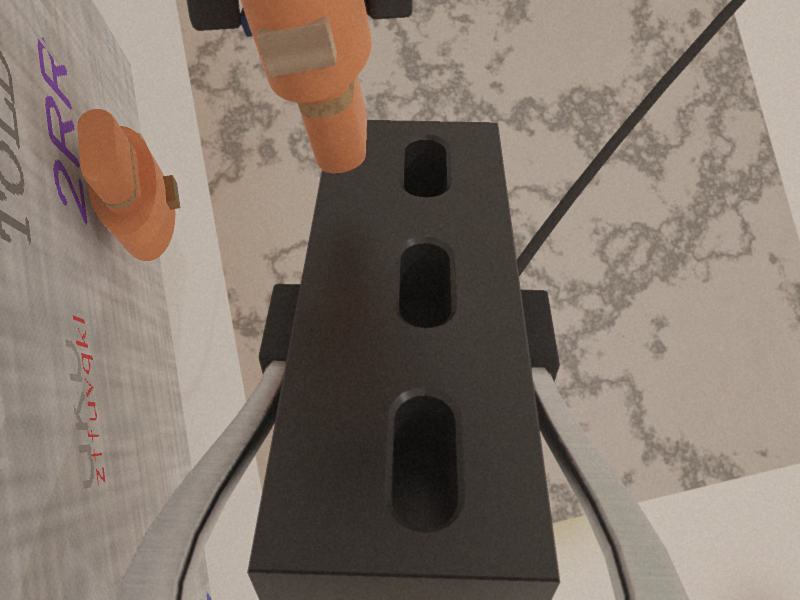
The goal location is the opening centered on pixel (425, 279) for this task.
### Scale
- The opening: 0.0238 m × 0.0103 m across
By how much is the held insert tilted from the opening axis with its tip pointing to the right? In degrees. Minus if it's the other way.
+10

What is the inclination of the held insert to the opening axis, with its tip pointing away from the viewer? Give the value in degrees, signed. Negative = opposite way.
-2

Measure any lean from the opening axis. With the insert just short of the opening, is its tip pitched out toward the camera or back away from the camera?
Out toward the camera

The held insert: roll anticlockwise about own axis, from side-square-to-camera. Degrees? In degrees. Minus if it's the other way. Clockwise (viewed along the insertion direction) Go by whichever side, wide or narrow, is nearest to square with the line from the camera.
-11

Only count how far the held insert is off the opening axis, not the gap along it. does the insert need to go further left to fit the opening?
no

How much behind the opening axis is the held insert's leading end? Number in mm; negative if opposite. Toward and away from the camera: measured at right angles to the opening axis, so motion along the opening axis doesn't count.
+24

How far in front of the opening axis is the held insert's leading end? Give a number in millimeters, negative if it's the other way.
-24

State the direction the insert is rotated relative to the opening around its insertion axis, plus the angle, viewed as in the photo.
counterclockwise, 3°

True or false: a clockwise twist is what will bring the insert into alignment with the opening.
True

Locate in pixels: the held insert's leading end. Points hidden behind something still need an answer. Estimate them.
x=343, y=141

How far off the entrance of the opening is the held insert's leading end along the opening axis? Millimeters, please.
17 mm

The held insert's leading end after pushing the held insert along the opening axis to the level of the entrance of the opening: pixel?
x=347, y=206

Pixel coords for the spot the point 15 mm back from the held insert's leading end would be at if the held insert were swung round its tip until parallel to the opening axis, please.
x=338, y=73

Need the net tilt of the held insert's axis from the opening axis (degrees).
10
